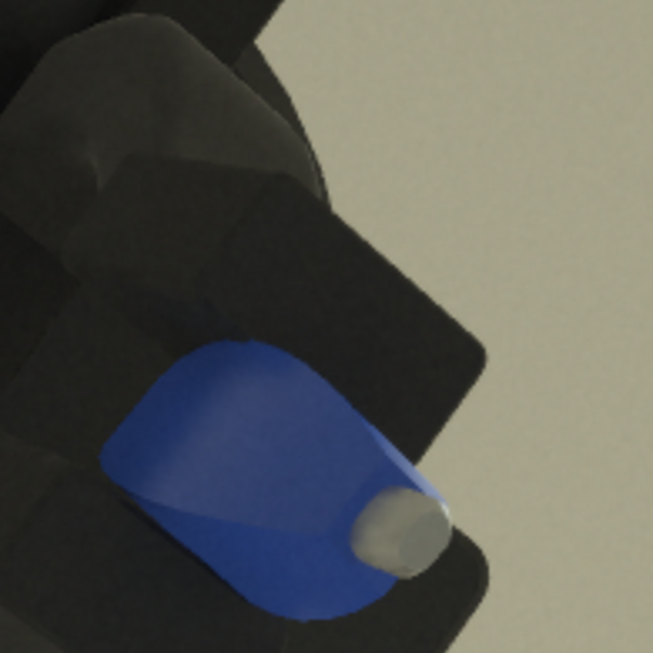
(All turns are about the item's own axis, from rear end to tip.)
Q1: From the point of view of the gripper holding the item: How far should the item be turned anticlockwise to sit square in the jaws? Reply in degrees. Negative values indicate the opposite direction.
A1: -4
